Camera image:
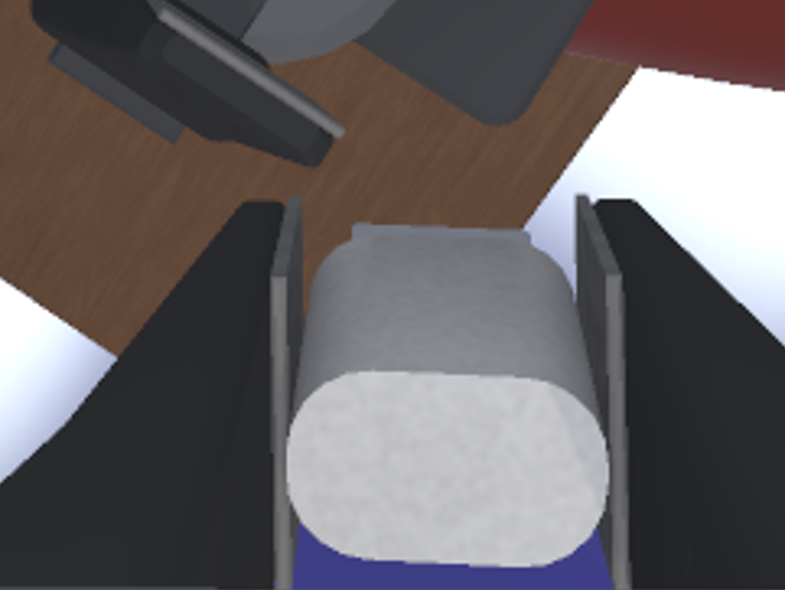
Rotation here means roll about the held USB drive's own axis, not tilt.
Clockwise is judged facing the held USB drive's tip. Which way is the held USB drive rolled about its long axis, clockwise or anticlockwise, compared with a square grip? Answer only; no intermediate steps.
Anticlockwise

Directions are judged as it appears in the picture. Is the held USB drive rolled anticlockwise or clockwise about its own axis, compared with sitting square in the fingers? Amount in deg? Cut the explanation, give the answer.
Clockwise, 3 deg

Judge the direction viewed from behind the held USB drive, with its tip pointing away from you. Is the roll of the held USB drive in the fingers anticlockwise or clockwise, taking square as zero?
Clockwise

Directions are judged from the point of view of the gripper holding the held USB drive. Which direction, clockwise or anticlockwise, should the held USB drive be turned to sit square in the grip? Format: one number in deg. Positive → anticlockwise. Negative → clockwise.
3
